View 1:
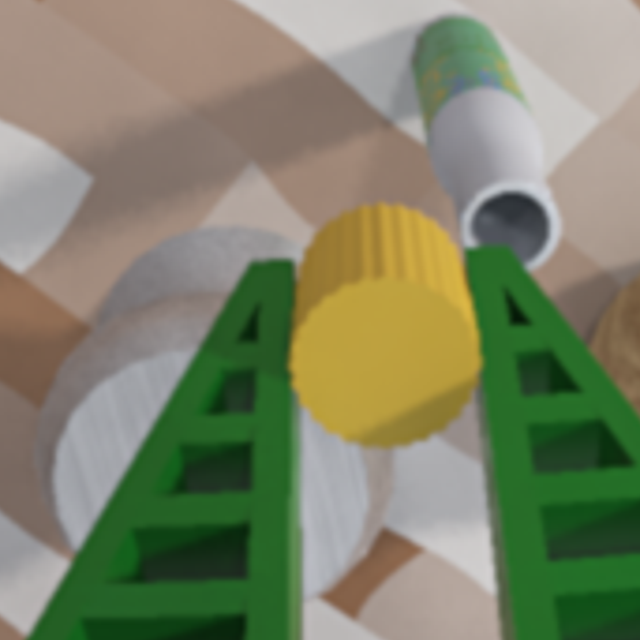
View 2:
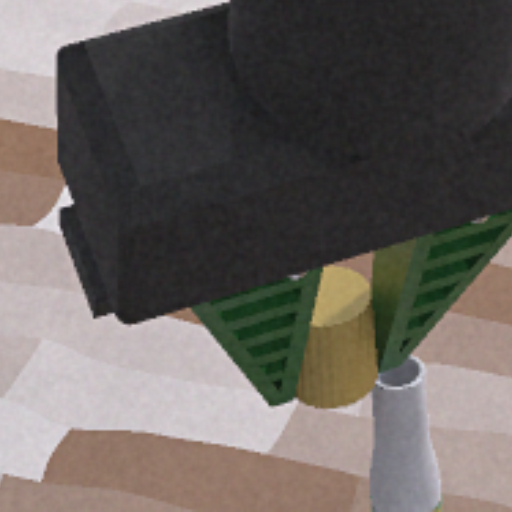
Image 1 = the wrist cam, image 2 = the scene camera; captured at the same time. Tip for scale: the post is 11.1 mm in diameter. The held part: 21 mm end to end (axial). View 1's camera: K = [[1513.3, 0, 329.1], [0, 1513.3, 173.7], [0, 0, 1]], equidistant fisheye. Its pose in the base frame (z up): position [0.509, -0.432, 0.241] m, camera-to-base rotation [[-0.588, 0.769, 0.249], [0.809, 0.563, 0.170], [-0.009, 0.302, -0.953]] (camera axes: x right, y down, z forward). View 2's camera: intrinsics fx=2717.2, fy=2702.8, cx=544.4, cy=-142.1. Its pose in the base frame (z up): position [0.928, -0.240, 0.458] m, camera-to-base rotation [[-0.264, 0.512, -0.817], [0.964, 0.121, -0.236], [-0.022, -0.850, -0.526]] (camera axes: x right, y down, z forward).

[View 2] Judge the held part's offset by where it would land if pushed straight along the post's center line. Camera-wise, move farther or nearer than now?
Farther
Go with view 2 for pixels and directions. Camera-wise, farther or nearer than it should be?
Nearer
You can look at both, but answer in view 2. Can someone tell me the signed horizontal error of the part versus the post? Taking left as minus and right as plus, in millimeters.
-13.0 mm
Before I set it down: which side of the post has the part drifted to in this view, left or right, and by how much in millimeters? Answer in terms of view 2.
Left, 13.0 millimeters
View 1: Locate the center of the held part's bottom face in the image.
(380, 282)
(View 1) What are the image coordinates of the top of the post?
(510, 229)
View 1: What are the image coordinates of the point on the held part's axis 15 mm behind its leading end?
(384, 339)
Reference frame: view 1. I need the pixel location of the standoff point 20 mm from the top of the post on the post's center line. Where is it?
(531, 298)
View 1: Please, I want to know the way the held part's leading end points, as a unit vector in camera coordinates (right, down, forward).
[0.01, -0.30, 0.95]
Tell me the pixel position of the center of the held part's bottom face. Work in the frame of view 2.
(332, 377)
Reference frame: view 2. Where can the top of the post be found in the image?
(397, 371)
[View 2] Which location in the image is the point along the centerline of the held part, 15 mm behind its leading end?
(327, 319)
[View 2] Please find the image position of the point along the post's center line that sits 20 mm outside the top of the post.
(392, 295)
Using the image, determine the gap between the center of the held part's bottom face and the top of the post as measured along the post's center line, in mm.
6.4
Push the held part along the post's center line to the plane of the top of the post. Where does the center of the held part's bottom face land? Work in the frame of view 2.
(334, 401)
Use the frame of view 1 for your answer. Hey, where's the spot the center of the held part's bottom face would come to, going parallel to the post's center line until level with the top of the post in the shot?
(379, 261)
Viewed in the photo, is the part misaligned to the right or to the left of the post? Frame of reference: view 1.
Left
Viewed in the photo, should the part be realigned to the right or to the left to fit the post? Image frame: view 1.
Right
